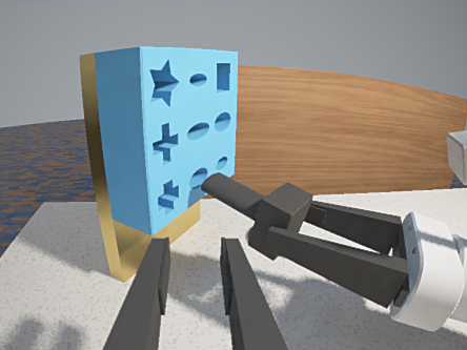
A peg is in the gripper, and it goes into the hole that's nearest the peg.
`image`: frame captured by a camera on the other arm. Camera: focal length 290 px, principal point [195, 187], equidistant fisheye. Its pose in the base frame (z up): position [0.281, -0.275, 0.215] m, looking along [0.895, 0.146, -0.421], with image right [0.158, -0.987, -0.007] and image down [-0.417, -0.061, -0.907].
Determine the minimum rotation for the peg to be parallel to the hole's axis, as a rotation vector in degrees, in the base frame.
[-9, 4, 10]

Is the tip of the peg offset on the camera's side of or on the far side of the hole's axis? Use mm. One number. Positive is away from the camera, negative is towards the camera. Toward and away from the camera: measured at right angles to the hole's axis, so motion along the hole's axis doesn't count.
-0.9

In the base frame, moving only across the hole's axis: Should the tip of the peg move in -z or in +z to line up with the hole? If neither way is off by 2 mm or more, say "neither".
neither

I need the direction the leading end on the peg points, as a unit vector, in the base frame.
[0.54, 0.83, 0.17]

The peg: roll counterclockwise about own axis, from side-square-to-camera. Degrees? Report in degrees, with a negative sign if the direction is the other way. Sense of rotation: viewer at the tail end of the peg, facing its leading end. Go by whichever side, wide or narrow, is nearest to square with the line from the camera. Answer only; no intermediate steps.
33

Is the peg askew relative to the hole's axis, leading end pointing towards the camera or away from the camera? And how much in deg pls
Away, 5°

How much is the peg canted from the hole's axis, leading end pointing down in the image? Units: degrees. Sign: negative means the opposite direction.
-13

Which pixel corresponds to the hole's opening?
[198, 178]

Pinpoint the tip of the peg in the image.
[212, 181]

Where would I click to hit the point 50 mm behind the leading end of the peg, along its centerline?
[256, 206]

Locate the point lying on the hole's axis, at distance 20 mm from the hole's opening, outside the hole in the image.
[217, 182]

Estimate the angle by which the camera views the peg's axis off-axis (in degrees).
60°

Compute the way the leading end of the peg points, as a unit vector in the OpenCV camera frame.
[-0.73, -0.43, 0.53]

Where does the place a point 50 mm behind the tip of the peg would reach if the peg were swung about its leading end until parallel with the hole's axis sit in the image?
[262, 193]

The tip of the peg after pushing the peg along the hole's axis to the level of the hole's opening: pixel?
[198, 178]
